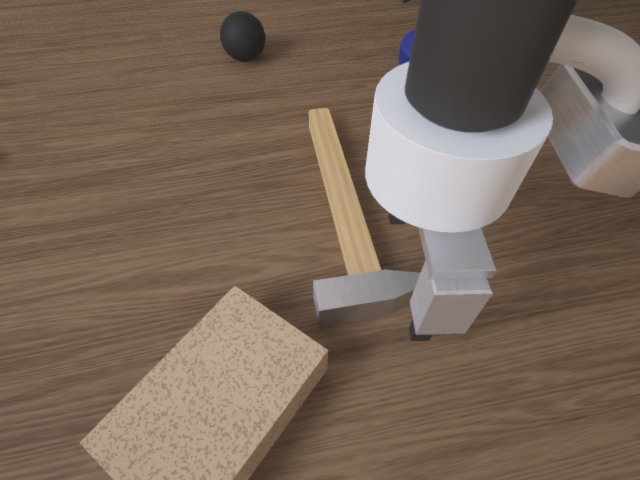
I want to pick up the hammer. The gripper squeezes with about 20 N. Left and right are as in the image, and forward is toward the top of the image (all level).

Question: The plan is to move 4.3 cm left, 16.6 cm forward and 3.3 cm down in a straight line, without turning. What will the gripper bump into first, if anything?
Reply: The hammer
